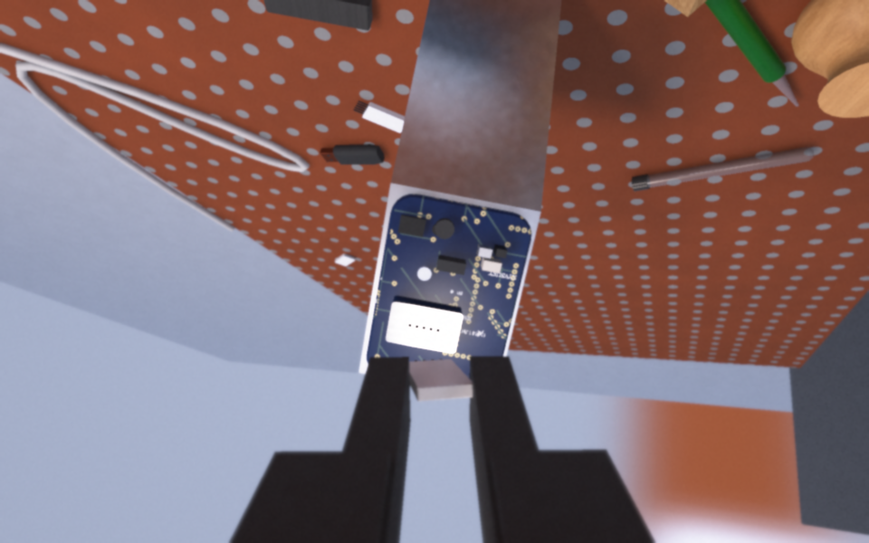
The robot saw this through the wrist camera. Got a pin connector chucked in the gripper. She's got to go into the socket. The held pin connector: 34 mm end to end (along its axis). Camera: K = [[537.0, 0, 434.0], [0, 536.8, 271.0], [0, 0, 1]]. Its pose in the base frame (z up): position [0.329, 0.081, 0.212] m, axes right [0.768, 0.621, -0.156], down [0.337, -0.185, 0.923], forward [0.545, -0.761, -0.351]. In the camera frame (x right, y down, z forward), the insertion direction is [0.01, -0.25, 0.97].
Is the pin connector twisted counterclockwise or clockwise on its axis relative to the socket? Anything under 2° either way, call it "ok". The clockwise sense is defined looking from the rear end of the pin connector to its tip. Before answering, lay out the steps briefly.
Across its tip, its midline runs from (406, 362) to (441, 359)
Matched to the socket, that would run from (406, 358) to (441, 363)
So it's rolled about 11° counterclockwise
So: counterclockwise
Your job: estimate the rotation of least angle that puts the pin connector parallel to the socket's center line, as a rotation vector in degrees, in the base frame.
[13, 3, 7]
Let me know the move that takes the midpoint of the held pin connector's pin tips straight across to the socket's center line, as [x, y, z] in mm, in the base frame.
[-0.6, -0.4, 0.0]
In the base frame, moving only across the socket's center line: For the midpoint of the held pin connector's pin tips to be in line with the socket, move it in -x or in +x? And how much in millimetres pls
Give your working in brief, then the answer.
Move right ≈ -0.7 mm, along [0.79, 0.60, -0.10]
Move away from the camera ≈ -0.1 mm, along [0.41, -0.41, 0.81]
x: -0.7 × 0.79 + -0.1 × 0.41 = -0.6 mm
So: 0.6 mm -x
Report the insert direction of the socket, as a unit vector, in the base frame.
[0.45, -0.69, -0.57]
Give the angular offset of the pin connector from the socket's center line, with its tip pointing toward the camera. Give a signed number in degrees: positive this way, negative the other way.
-12
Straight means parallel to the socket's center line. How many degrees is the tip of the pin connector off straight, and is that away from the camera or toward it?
12°, away from the camera
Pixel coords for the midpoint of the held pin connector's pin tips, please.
(424, 361)
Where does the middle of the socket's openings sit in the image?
(423, 327)
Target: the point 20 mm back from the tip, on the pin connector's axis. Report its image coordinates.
(435, 377)
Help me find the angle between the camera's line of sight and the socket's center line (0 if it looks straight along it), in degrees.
21
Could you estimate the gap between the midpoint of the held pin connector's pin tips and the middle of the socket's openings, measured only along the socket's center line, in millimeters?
28.1
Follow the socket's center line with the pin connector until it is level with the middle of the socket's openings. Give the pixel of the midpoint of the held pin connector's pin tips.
(426, 328)
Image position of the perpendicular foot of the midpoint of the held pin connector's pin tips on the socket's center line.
(421, 360)
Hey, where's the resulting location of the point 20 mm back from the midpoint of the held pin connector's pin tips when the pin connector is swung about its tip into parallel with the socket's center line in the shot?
(422, 391)
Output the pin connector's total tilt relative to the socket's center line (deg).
15
